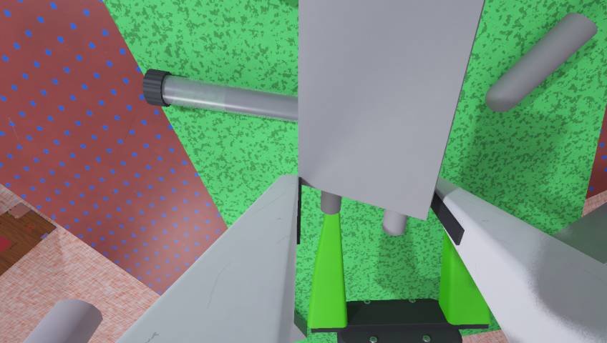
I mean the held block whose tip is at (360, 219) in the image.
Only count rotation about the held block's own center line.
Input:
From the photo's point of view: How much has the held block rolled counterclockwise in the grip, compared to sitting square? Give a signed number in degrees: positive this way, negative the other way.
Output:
-29
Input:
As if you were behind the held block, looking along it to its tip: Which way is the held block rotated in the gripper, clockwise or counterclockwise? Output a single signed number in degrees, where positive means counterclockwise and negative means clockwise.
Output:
-29
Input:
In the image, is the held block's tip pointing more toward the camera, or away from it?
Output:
away
